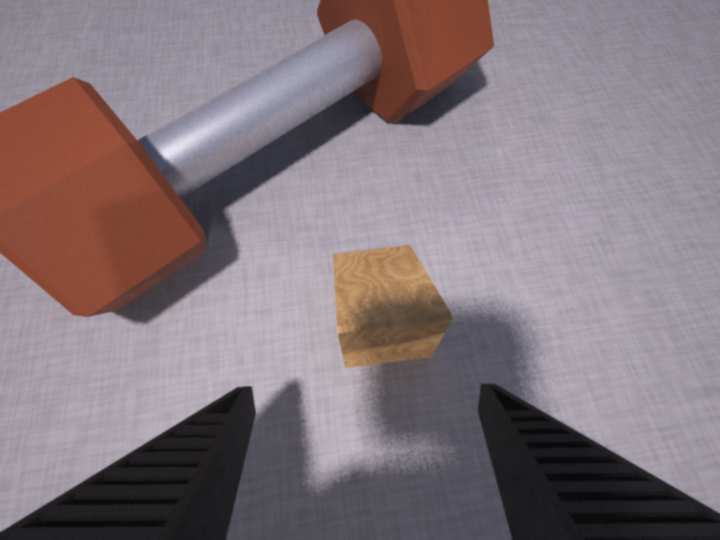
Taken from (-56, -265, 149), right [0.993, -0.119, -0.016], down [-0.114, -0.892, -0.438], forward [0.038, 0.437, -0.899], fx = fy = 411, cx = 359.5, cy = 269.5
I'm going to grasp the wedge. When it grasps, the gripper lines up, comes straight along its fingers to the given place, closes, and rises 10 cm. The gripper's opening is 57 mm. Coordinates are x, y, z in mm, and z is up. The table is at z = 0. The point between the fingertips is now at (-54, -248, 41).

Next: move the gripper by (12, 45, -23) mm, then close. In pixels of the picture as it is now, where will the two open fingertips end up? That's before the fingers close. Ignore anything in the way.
(302, 273) and (463, 271)

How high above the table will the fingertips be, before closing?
18 mm

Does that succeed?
Yes.

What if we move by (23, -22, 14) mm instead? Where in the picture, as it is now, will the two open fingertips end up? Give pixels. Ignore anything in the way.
(353, 486) and (637, 484)

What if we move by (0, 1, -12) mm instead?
(264, 402) and (467, 400)
